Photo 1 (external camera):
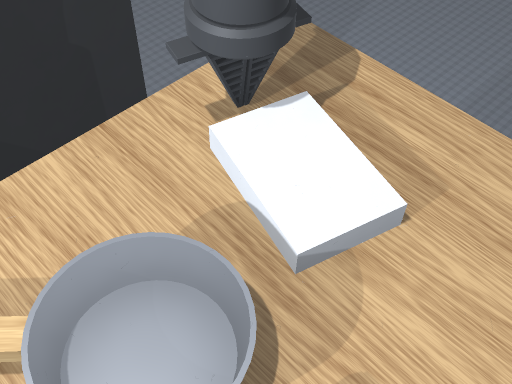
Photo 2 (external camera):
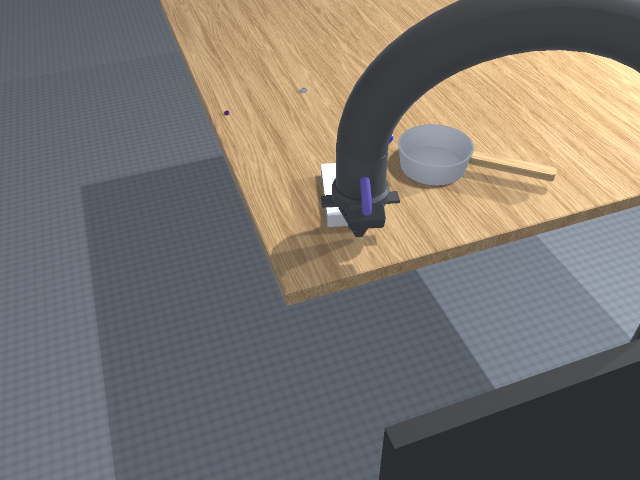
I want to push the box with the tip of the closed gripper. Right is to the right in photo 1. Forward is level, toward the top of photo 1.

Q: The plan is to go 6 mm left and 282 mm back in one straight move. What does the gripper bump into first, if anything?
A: The box
